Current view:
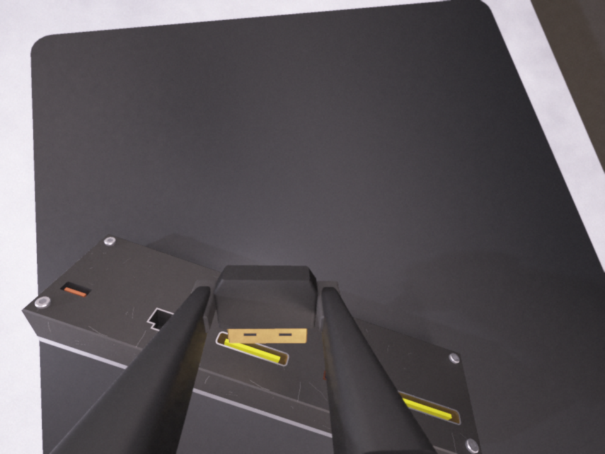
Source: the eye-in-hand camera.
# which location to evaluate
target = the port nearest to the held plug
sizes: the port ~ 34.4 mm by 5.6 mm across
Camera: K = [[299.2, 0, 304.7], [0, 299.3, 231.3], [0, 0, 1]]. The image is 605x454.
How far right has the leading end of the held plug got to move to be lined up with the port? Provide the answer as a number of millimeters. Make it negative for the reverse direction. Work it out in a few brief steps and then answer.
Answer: Leading end at (268, 338), port at (252, 348)
Gap along the axis ≈ 14.3 mm
Pushed straight in, it lands at (262, 353)
Its miss has a component of 11.0 px right
Scale that way ≈ 2.1 px/mm
Offset = 11.0 / 2.1 = 5.2 mm
Final answer: -5.2
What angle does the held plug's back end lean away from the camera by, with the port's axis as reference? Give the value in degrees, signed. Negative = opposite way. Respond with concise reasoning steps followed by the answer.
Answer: If it were straight, the held plug would be seen about 30° from end-on
It's seen about 40° from end-on
Its back end leans 40 - 30 = 10° farther from the camera, so its leading end points closer to the camera
Final answer: 10
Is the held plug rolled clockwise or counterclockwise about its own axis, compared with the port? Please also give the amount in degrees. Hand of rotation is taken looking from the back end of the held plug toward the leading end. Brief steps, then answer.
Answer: Across its leading end, its midline runs from (229, 338) to (306, 338)
Matched to the port, that would run from (231, 332) to (306, 345)
So it's rolled about 12° counterclockwise
Final answer: 12° counterclockwise
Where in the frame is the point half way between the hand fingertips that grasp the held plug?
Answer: (268, 287)
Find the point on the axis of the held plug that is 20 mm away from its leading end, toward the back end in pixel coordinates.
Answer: (267, 305)
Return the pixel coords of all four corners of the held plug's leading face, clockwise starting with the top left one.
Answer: (230, 334), (306, 333), (307, 343), (228, 343)
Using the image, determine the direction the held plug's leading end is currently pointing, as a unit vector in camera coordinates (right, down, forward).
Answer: [-0.05, 0.86, 0.50]
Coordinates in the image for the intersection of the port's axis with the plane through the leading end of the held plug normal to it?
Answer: (257, 333)
